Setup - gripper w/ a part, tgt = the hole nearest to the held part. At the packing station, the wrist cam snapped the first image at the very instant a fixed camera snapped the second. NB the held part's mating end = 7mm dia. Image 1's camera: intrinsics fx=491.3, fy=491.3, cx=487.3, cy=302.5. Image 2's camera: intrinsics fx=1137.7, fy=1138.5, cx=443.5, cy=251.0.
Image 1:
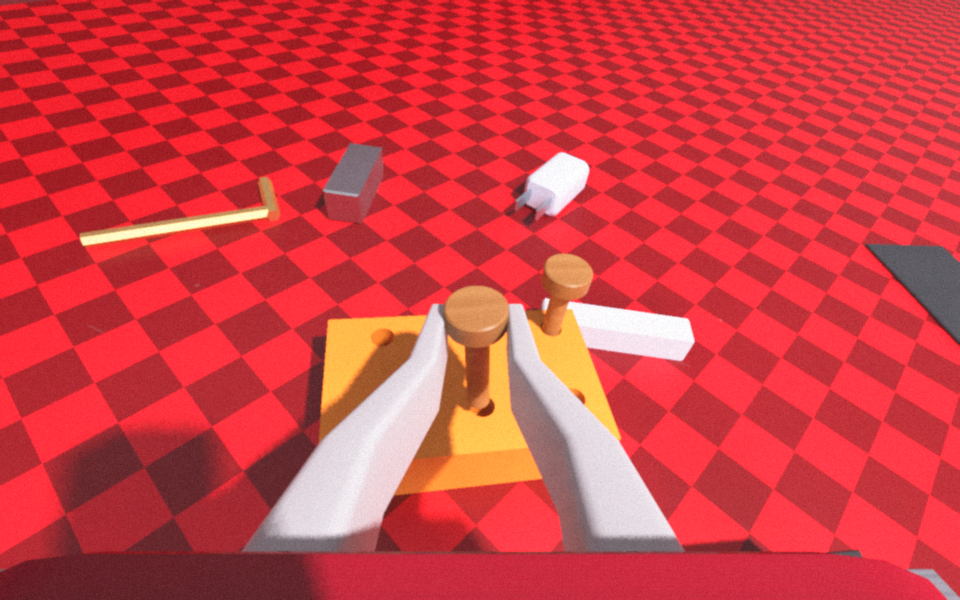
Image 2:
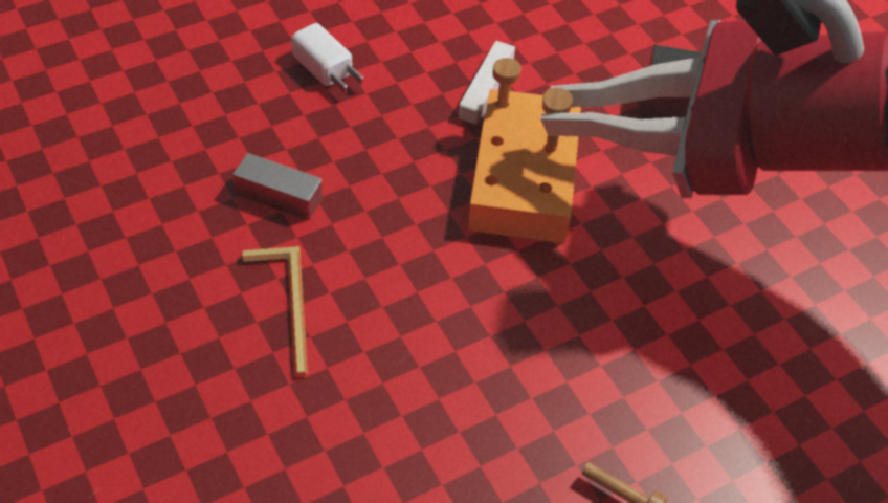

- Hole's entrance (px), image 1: (482, 405)
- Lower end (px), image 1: (478, 399)
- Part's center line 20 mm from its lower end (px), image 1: (477, 358)
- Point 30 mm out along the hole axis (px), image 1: (493, 348)
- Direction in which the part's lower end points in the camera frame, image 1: [0.00, 0.71, 0.71]
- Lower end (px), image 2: (552, 143)
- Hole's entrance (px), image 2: (549, 147)
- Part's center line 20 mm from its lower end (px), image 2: (554, 122)
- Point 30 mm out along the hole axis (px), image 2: (555, 111)
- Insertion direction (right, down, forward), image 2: [-0.04, 0.61, 0.79]
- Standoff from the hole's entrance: 5.7 mm
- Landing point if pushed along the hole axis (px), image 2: (550, 150)
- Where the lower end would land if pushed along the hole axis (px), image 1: (476, 408)
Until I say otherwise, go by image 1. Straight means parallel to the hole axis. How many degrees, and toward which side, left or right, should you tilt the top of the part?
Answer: 6 degrees, right
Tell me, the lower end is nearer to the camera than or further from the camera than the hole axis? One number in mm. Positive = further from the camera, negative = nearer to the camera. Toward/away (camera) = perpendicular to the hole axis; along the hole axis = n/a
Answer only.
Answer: -1.5
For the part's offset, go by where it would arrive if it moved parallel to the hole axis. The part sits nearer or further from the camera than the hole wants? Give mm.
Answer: Nearer, 1.5 mm.
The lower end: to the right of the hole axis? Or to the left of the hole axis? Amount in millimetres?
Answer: 1.6 mm left
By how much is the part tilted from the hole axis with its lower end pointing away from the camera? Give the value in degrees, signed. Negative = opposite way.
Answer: 0
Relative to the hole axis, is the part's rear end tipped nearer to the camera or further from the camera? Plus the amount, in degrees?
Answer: 0°
